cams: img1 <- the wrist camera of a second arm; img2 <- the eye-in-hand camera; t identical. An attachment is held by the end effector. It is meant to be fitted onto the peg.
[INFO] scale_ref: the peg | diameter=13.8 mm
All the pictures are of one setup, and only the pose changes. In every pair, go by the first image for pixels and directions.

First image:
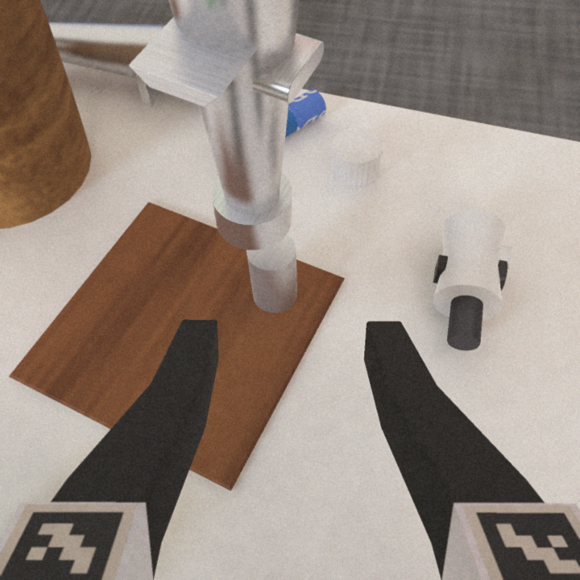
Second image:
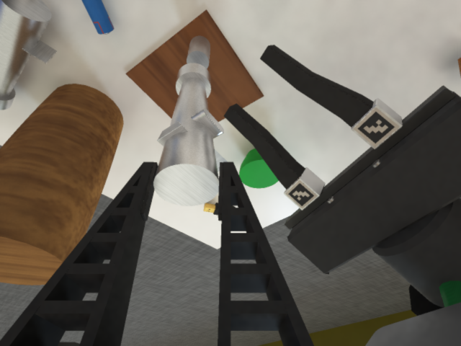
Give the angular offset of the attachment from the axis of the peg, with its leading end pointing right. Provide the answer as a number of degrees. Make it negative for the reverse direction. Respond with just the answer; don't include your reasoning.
-1

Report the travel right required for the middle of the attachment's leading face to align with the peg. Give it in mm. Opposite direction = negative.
3.8

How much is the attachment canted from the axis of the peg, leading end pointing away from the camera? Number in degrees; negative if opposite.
2

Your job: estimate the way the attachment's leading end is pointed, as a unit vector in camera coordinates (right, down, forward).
[0.00, 0.51, 0.86]

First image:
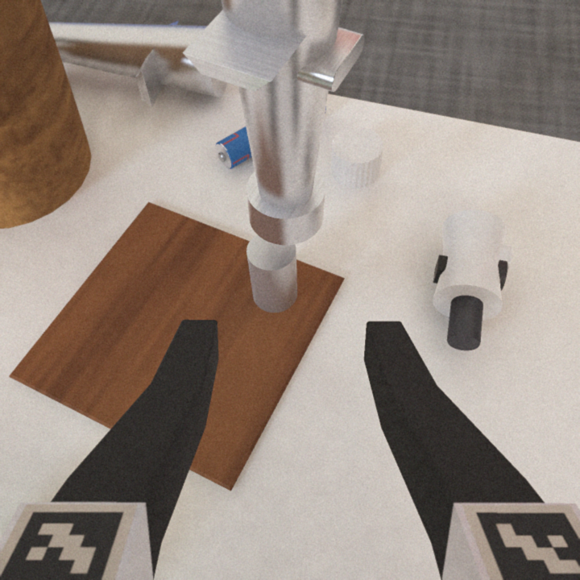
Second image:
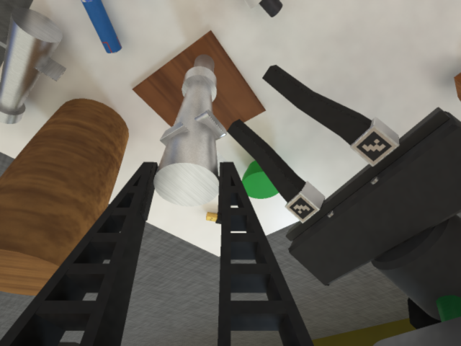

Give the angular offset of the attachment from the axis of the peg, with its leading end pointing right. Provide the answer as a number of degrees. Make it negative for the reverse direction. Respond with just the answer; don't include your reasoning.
-1

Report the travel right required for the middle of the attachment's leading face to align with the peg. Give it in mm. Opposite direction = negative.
-4.6

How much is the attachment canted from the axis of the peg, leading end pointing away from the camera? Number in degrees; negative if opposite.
0

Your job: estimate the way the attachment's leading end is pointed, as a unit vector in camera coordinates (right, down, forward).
[0.01, 0.54, 0.84]

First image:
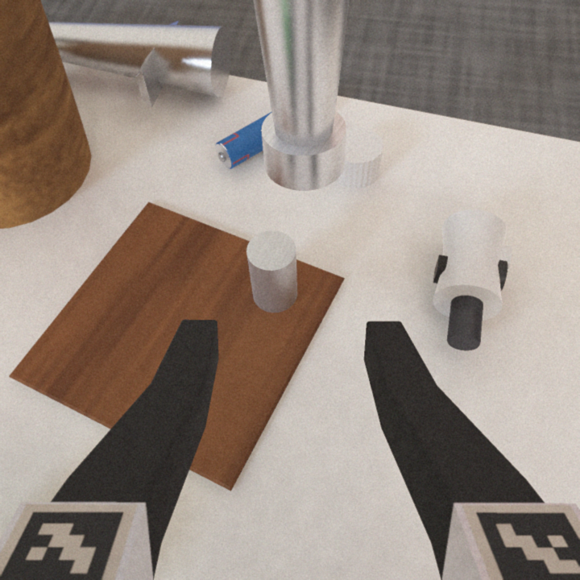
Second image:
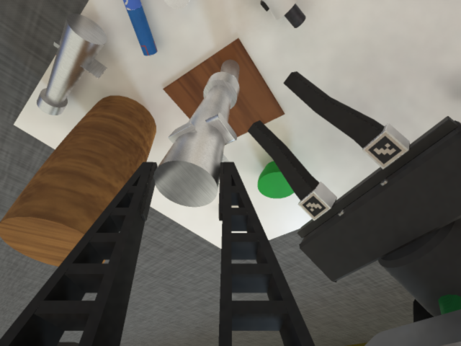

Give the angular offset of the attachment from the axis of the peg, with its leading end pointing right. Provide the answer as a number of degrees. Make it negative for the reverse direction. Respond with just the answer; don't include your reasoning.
0

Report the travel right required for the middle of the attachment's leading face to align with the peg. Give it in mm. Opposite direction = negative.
-9.7

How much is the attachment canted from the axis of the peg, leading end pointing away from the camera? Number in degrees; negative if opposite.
-5

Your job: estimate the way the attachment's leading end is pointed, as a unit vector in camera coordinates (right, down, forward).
[0.03, 0.62, 0.79]

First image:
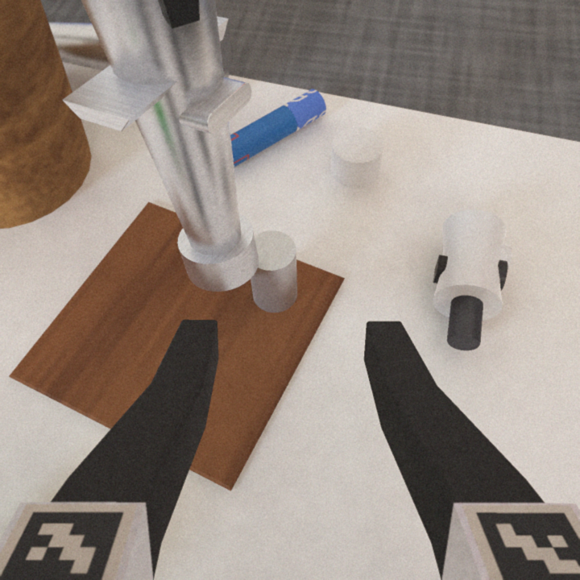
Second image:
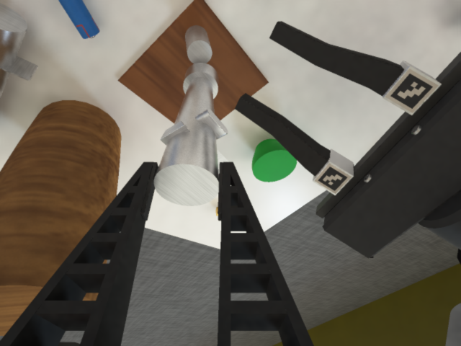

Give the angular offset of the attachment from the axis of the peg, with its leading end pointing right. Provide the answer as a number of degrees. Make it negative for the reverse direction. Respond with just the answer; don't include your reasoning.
3

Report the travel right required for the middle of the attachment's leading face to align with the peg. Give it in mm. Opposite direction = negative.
13.6

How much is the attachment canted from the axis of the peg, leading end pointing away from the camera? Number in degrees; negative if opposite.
-9

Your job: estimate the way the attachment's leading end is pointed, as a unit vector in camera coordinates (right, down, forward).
[0.10, 0.65, 0.75]

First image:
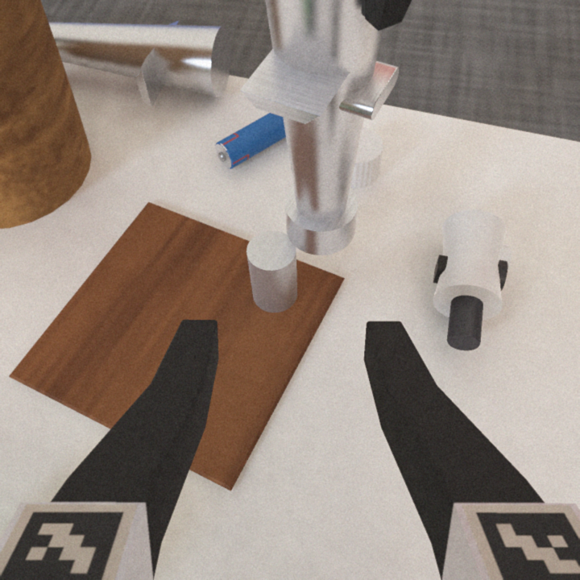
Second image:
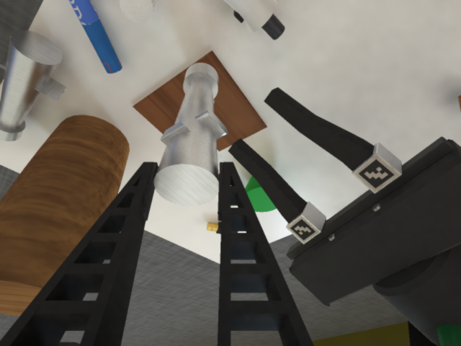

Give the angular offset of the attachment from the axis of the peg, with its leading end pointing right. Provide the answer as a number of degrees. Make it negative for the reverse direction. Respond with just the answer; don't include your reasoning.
0

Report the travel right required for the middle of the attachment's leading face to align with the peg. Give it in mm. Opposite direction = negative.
-14.0

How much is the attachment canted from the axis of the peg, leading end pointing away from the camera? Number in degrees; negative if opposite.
0

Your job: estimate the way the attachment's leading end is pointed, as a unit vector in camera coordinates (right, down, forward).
[0.03, 0.54, 0.84]

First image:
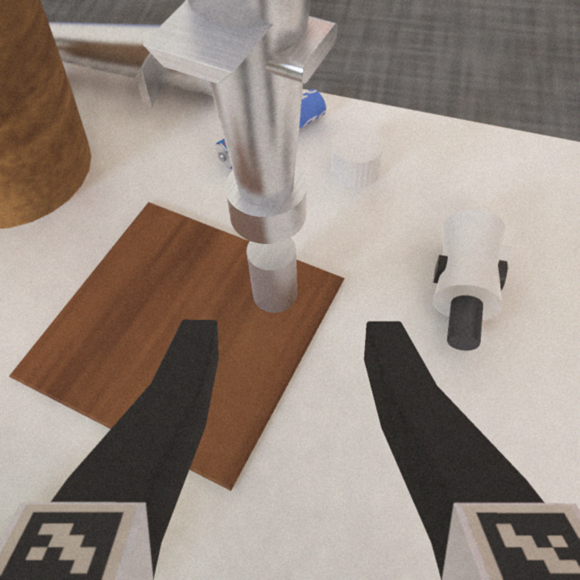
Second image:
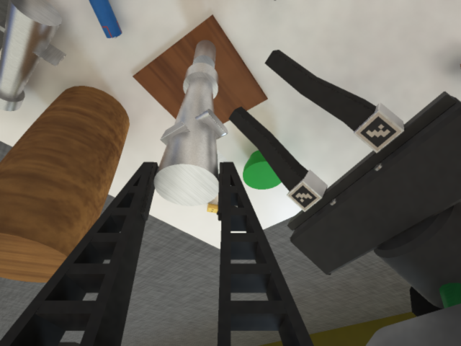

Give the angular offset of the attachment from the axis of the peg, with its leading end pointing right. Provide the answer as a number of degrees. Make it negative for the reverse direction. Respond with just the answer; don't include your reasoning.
0

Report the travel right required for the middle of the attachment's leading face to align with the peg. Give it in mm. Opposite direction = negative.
0.0

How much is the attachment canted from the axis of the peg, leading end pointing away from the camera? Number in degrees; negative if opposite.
0

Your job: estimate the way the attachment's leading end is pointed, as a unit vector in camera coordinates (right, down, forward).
[0.03, 0.54, 0.84]
